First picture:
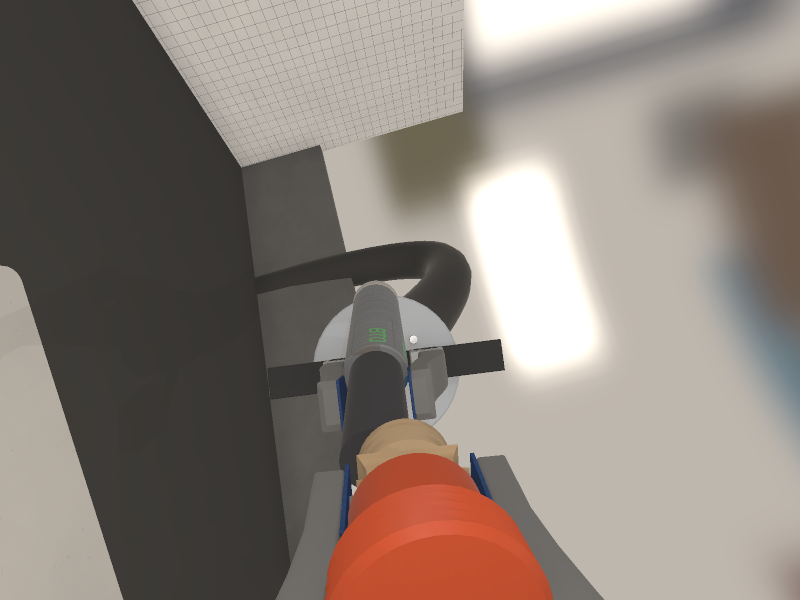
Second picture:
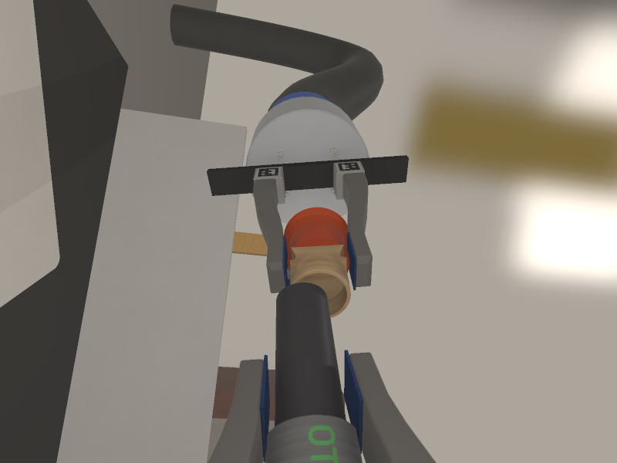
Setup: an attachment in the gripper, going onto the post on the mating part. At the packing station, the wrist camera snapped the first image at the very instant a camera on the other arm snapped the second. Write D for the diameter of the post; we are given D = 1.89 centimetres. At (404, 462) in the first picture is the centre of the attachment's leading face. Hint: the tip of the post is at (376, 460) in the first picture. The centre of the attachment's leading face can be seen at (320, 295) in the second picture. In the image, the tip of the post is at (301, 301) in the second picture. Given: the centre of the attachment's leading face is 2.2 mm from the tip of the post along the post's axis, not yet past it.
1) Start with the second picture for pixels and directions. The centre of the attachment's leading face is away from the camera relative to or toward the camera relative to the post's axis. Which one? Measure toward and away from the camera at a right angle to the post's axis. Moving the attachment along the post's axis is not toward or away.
away
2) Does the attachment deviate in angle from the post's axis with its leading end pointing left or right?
left
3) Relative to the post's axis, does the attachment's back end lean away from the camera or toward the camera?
away
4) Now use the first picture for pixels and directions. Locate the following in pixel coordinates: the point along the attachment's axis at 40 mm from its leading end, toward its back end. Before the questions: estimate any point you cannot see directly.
(431, 586)
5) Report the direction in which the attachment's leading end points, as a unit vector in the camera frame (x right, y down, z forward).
[-0.10, -0.12, 0.99]
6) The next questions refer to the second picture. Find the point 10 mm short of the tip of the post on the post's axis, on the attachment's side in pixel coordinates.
(300, 281)
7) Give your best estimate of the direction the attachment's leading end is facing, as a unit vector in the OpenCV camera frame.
[0.00, 0.43, -0.90]
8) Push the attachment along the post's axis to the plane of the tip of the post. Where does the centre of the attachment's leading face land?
(320, 300)
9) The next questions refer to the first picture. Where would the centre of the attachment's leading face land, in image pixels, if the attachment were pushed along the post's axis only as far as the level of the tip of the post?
(403, 456)
